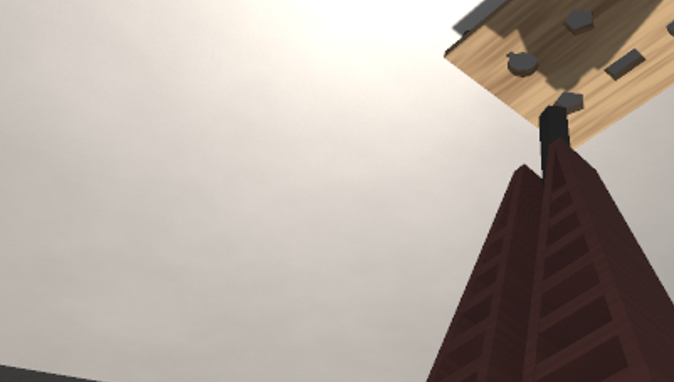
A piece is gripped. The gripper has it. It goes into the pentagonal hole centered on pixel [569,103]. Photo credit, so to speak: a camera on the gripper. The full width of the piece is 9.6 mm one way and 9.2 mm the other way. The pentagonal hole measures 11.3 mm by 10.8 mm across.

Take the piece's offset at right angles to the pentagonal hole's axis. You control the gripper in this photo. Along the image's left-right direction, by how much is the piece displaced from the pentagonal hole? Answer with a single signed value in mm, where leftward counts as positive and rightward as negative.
+5.6 mm
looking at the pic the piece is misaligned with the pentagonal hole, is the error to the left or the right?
to the left
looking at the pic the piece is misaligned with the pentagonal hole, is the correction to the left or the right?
to the right
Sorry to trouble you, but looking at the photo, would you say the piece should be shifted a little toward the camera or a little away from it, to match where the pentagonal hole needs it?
away
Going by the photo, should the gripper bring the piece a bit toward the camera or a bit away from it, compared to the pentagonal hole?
A bit away from the camera, 7.6 mm.
